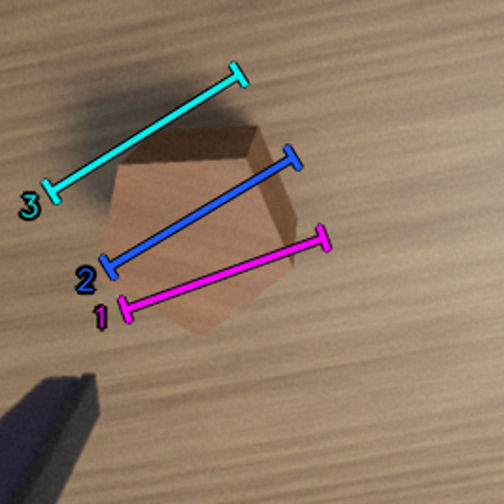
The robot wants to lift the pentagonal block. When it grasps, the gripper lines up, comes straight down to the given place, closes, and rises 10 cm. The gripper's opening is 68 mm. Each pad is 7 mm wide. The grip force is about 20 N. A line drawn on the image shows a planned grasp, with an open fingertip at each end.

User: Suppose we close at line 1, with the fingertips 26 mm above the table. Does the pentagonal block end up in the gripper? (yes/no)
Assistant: yes
